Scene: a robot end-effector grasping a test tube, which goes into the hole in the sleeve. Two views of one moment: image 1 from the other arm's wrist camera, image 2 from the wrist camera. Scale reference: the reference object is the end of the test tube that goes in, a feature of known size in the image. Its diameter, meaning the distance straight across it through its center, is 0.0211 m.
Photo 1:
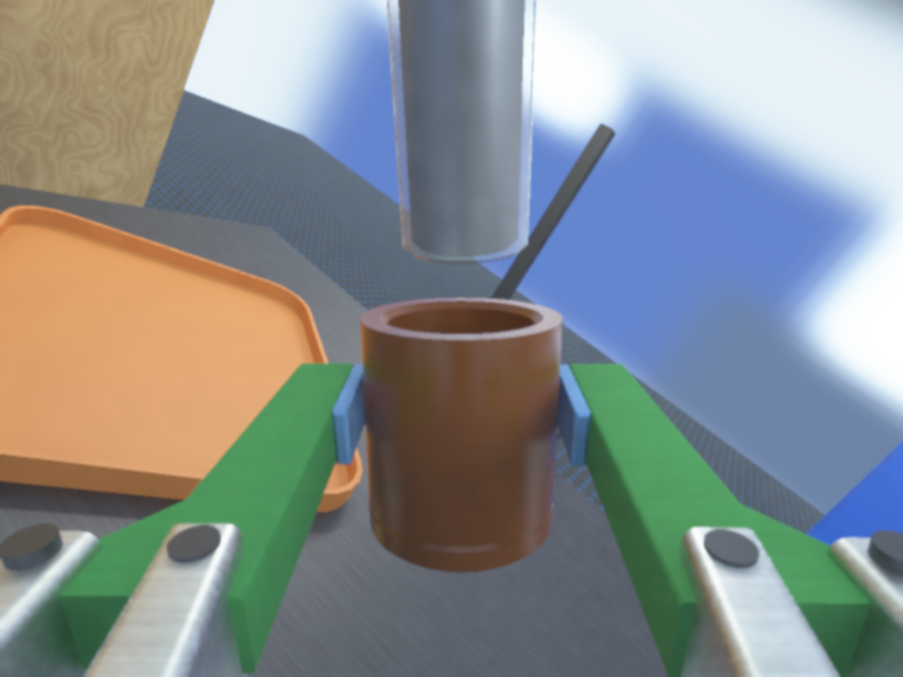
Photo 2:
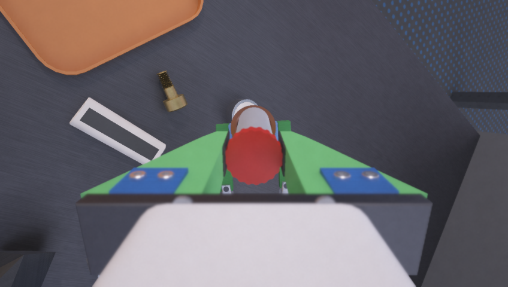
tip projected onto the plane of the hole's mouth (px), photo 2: (253, 121)
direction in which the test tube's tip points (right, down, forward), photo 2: [0.00, -0.30, 0.95]

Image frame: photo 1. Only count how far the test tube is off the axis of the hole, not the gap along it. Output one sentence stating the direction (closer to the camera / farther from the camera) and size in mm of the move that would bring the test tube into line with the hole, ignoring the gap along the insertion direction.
Move it 5 mm closer to the camera.

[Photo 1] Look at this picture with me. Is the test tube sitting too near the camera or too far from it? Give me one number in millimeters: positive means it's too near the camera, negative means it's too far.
-5 mm
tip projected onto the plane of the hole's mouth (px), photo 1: (464, 309)
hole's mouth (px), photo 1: (461, 315)
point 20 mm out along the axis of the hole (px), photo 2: (253, 129)
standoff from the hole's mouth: 11 mm
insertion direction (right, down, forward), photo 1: [0.00, 0.96, 0.27]

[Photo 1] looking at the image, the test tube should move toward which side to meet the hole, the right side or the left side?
the left side

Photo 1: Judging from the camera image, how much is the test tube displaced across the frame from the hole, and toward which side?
1 mm toward the right
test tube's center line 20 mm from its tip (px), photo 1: (463, 120)
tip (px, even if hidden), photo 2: (253, 122)

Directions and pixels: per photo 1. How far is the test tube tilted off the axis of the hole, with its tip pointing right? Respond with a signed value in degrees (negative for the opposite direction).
1

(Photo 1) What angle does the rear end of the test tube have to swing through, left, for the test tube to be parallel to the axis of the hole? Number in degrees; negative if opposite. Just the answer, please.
-1

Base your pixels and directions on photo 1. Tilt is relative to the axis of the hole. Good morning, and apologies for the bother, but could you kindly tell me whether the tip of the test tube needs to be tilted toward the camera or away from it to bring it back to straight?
Toward
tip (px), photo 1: (464, 247)
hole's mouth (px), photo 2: (253, 127)
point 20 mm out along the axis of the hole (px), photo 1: (461, 190)
